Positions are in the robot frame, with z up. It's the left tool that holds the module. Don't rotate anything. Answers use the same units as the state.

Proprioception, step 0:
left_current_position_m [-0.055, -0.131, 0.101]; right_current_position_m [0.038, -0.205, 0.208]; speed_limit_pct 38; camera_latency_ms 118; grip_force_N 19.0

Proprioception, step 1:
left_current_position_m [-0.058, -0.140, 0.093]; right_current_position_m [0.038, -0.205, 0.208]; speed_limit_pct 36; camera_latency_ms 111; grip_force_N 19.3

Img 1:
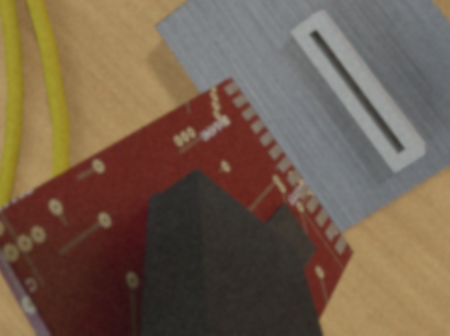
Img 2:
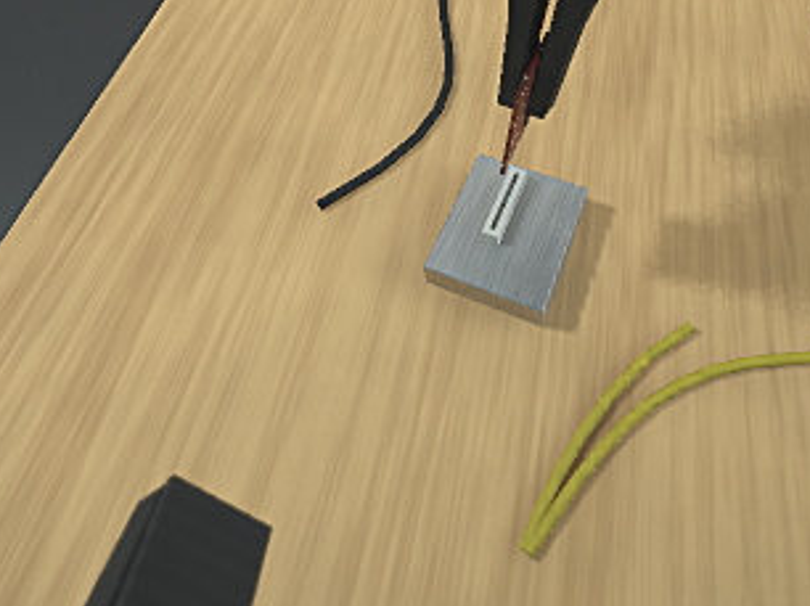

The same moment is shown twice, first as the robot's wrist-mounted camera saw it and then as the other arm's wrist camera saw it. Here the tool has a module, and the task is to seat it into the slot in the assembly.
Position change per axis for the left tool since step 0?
[-0.003, -0.009, -0.008]
